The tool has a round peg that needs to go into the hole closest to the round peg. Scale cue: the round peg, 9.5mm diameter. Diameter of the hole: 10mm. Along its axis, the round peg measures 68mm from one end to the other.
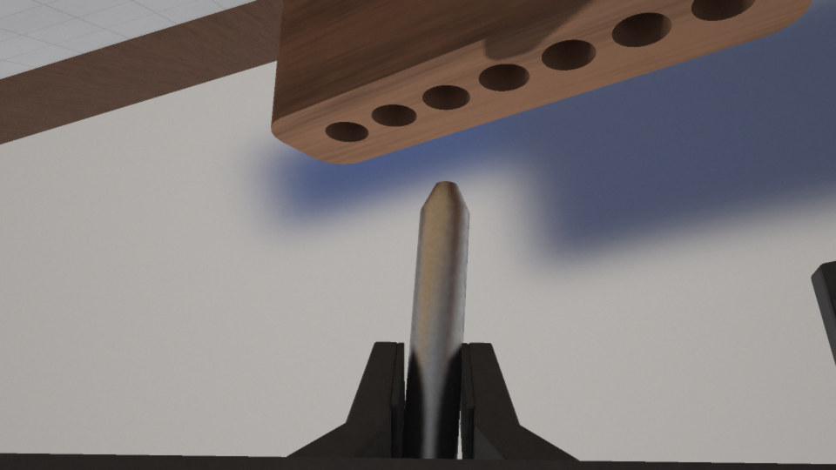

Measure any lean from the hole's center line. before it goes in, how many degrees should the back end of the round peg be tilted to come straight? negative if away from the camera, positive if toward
-2.2°
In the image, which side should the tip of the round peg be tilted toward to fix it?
Left
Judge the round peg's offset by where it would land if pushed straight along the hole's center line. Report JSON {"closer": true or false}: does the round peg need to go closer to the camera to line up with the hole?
{"closer": false}
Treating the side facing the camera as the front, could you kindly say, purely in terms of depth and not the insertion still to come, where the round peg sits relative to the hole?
In front of it
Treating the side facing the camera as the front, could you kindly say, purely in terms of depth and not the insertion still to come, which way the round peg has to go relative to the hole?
Toward the back
